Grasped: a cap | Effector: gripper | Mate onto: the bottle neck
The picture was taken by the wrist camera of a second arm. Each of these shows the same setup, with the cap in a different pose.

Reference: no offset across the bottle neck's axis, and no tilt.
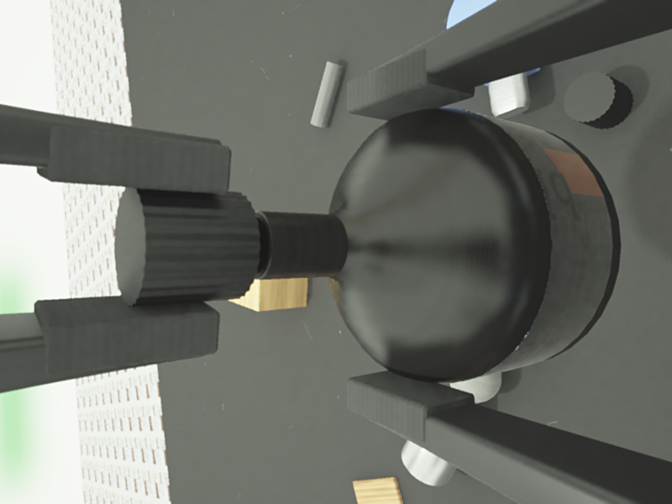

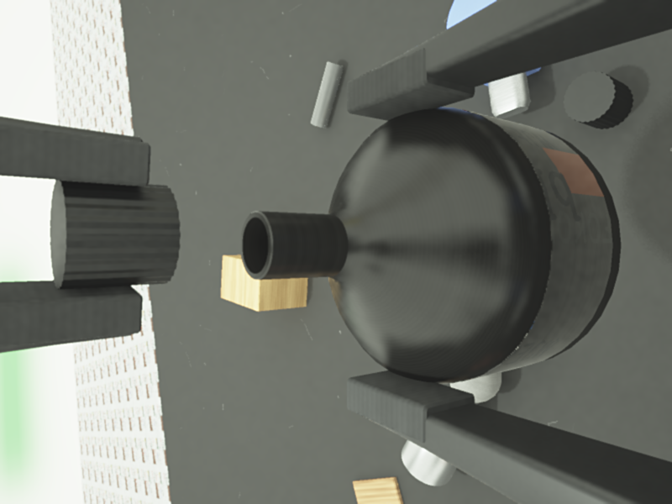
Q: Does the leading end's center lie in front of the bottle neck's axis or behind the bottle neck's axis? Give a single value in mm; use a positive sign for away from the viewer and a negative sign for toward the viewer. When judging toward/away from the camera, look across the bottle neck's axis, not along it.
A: 14.9
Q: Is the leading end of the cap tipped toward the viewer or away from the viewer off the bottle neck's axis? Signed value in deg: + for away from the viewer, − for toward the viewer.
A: 0.3
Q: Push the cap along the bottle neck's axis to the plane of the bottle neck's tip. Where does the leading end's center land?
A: (220, 235)
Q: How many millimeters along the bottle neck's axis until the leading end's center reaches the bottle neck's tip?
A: 11.6 mm

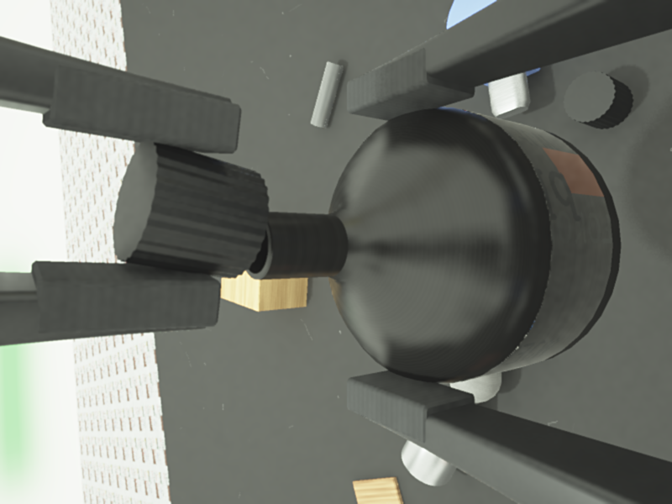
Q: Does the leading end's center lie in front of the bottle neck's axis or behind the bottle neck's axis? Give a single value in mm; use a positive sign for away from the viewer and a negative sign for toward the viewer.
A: -2.7
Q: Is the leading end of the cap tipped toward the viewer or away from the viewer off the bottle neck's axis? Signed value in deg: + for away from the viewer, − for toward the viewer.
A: 1.6
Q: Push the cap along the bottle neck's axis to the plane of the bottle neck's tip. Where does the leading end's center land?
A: (262, 224)
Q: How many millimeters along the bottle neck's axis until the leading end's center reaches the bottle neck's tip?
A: 4.3 mm

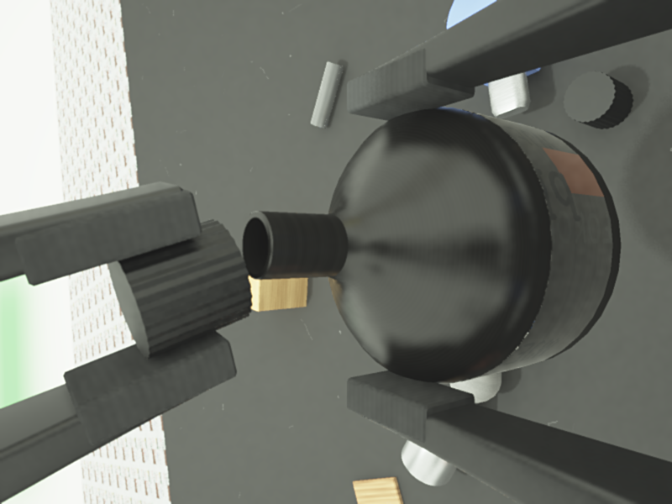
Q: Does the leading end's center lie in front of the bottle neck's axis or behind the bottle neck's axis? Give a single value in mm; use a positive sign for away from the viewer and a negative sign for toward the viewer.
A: 3.4
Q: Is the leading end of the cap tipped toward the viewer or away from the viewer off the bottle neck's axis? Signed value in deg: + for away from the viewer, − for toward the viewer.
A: -4.0
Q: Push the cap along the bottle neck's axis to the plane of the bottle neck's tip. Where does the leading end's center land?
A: (246, 268)
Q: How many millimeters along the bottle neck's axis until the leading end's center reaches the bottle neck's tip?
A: 3.8 mm

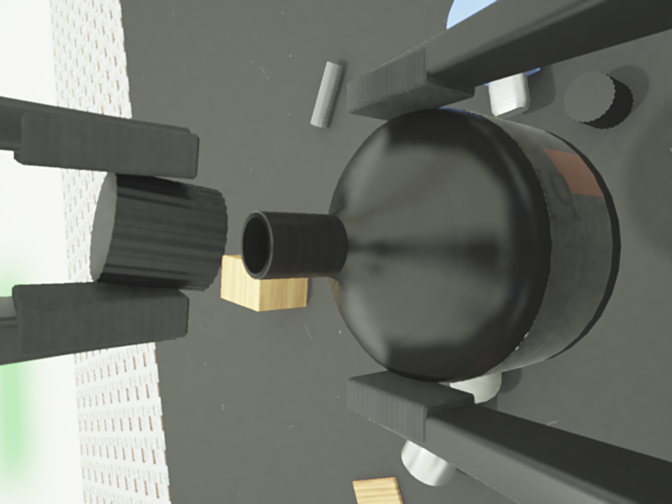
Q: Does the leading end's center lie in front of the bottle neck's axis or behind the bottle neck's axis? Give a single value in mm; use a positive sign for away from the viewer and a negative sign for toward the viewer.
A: 6.6
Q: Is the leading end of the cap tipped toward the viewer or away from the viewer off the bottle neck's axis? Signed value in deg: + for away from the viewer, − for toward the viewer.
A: -1.5
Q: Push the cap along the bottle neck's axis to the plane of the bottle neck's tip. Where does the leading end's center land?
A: (238, 240)
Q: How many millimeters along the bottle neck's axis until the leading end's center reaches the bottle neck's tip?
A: 6.4 mm

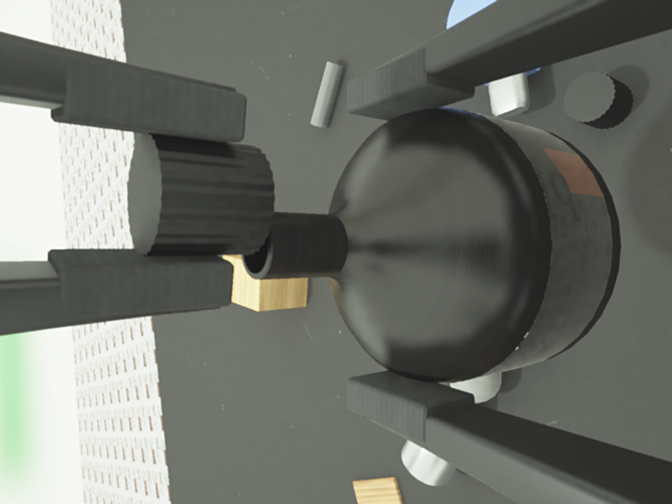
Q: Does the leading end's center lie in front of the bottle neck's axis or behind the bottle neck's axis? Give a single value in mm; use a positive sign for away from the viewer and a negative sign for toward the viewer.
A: -1.7
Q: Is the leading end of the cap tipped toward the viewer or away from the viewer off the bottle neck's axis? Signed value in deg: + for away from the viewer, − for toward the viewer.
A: 0.0
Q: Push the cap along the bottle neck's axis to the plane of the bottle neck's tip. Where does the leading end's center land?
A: (260, 201)
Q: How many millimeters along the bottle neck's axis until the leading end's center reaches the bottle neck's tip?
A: 2.3 mm

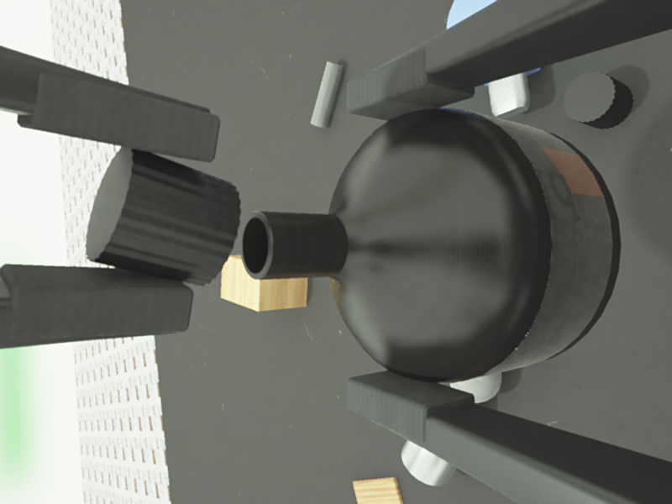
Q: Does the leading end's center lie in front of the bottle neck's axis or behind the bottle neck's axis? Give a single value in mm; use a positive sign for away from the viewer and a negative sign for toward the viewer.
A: 1.9
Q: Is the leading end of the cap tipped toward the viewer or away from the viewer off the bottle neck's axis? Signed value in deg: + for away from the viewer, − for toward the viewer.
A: 2.3
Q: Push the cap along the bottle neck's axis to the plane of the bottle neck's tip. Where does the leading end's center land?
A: (249, 234)
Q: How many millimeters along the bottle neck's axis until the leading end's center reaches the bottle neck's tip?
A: 7.2 mm

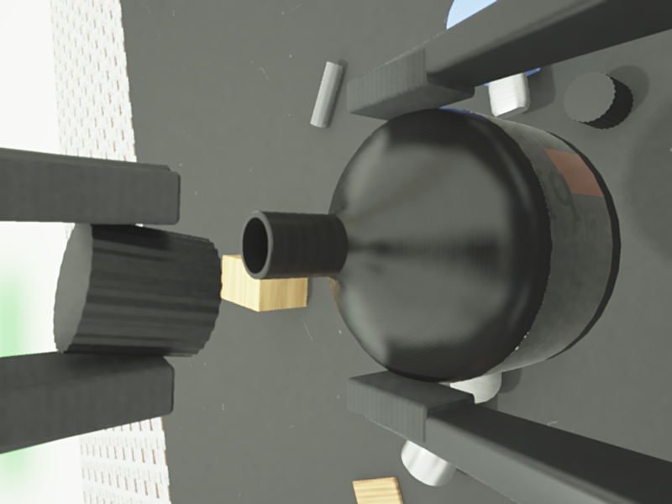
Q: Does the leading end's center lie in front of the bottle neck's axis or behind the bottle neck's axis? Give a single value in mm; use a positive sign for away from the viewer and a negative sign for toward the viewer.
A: -3.8
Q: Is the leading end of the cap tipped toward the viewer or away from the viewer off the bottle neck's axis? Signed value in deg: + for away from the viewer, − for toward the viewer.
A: 3.4
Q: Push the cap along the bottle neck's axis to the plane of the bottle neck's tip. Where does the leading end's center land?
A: (265, 291)
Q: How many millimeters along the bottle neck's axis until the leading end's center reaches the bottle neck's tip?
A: 12.8 mm
